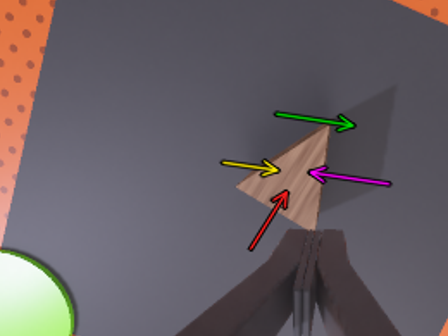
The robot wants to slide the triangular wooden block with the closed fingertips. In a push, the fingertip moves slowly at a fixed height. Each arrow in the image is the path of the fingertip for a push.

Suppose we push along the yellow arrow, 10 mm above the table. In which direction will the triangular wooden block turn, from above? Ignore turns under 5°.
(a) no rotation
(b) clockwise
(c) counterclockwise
c
